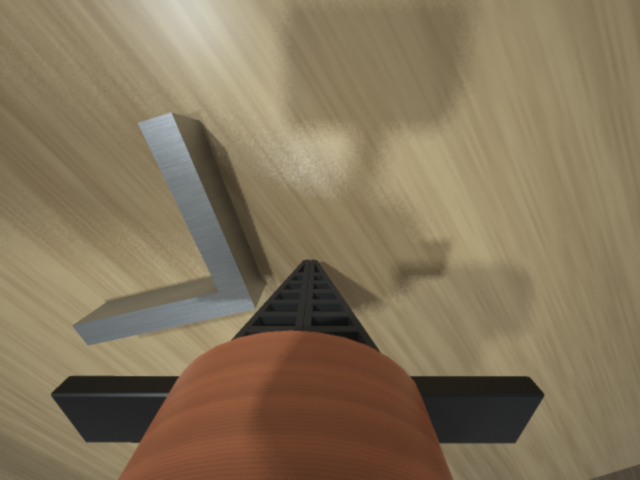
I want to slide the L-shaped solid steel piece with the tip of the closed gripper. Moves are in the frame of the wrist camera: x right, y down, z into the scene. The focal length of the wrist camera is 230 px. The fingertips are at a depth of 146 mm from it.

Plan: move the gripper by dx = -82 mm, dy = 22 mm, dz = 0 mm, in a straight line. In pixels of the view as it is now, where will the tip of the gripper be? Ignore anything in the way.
(181, 302)

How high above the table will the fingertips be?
17 mm

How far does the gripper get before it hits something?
About 27 mm
